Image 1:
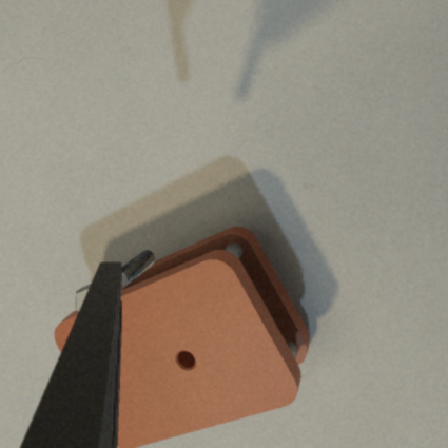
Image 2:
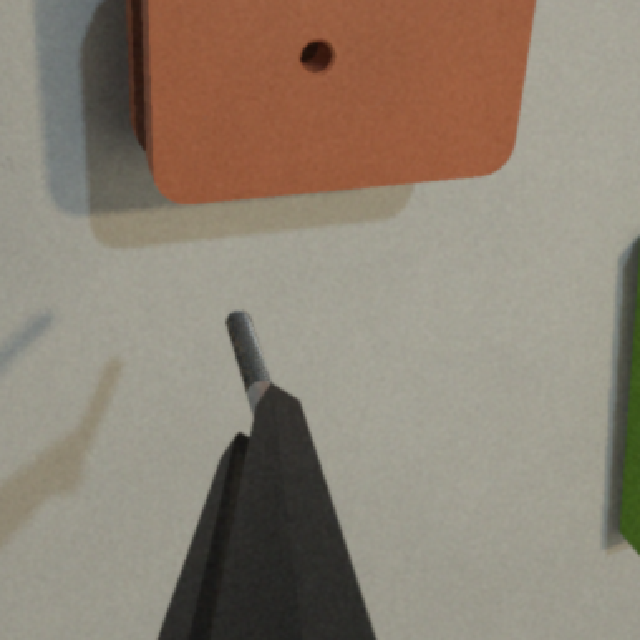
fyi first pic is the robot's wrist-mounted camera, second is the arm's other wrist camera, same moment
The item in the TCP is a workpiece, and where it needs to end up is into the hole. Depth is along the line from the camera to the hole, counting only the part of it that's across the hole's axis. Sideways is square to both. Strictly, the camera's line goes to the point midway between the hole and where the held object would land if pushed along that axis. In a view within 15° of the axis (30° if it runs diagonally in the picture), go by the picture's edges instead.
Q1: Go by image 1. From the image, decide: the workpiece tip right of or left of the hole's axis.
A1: left

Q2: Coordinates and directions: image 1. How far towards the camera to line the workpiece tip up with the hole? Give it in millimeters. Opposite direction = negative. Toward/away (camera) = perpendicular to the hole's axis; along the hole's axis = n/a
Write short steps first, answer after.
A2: Image 1: tip at (148, 257), hole at (185, 360)
Image 2: tip at (238, 319), hole at (316, 58)
Let g be the gap along the axis, d the offset away from image 1's camera, and s the offset to the right in image 1
s ≈ -23.7 mm
In image 1 it looks -14.8 mm out along the axis: 0.61 g + 0.78 d + 0.09 s = -14.8
In image 2 it looks 38.2 mm across the axis (down is positive): -0.92 d - 0.4 s = 38.2
Solving: g = 19.2 mm, d = -31.2 mm
=> -31.2

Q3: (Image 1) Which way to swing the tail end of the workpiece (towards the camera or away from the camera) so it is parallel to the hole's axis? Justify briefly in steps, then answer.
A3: Tip at (148, 257)
10 mm back along its center line: (131, 270)
If it were straight, that would be at (131, 274)
The difference has a component of 3.2 px towards the camera
At about 3.69 px/mm, that's 3.2 / 3.69 = 0.9 mm
Its tail end leans asin(0.9 / 10) = 5° that way, so its tip points away from the camera
=> away
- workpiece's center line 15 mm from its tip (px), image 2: (258, 384)
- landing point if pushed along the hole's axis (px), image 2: (210, 260)
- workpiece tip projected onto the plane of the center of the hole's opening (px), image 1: (175, 230)
